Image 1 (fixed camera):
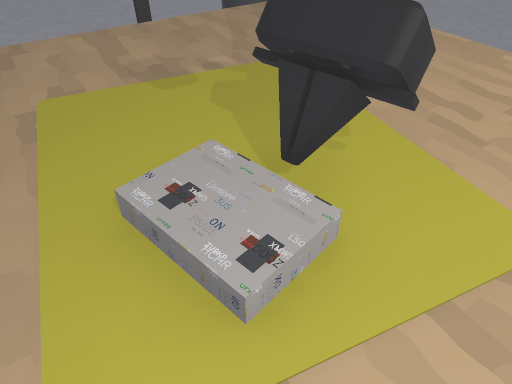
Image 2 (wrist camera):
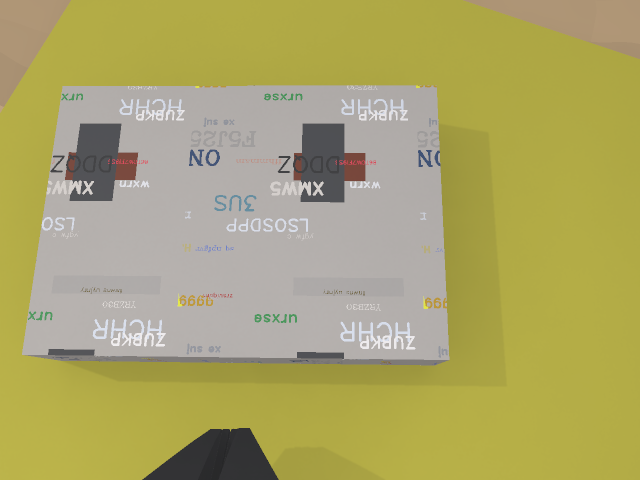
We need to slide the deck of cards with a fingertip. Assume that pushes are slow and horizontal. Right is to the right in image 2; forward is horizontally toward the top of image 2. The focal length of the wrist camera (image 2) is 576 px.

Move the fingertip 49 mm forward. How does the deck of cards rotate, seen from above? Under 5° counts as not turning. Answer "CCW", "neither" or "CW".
neither

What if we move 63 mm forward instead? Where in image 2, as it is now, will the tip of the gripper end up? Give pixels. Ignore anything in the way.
(242, 176)

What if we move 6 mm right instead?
(258, 441)

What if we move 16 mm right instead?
(305, 440)

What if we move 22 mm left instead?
(133, 441)
